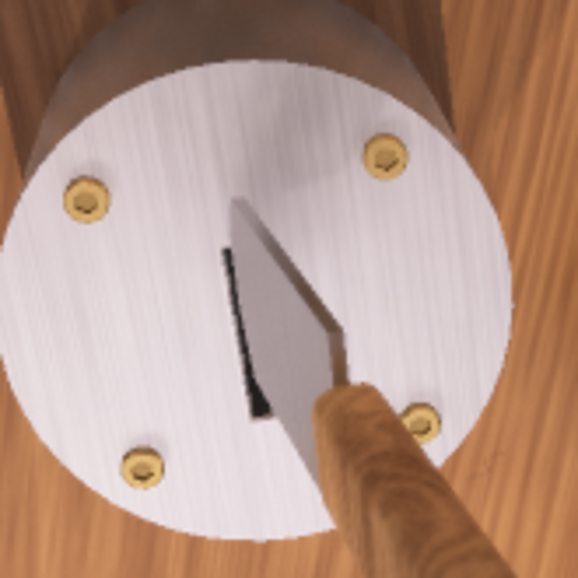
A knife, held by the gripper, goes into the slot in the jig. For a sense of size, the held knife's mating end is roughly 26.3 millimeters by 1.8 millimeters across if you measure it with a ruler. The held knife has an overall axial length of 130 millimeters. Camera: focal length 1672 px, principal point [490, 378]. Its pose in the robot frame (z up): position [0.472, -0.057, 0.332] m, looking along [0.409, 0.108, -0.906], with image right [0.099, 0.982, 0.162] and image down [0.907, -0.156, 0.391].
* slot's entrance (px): [249, 335]
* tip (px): [237, 271]
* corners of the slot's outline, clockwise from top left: [224, 251], [244, 248], [272, 416], [253, 419]
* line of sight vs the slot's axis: 22°
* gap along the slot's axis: 9.8 mm
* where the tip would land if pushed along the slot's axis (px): [236, 249]
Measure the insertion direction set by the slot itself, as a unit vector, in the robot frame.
[0.00, 0.00, -1.00]
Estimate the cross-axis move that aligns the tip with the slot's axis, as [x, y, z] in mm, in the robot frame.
[13.7, -0.3, 0.0]
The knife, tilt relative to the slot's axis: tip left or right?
left
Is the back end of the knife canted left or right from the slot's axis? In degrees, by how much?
right, 10°
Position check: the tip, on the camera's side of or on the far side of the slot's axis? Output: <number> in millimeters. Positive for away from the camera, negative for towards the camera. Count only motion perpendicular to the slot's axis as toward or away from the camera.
-13.7
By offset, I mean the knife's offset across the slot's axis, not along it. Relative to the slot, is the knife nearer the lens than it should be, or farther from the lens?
Nearer
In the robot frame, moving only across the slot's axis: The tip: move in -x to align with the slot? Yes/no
no
